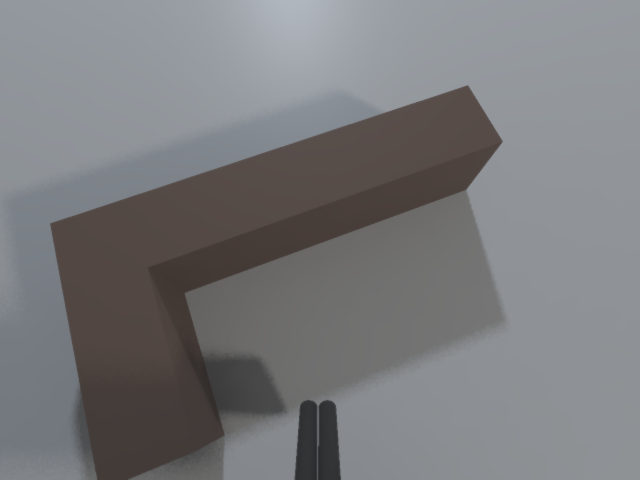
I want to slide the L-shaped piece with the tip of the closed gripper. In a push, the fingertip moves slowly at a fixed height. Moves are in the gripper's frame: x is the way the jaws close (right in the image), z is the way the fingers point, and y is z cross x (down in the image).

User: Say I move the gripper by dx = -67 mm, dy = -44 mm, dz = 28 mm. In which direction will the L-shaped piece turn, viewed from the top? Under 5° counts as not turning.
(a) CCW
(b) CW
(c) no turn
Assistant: b

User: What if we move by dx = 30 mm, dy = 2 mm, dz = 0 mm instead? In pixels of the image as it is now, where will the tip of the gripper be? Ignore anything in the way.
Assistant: (420, 430)
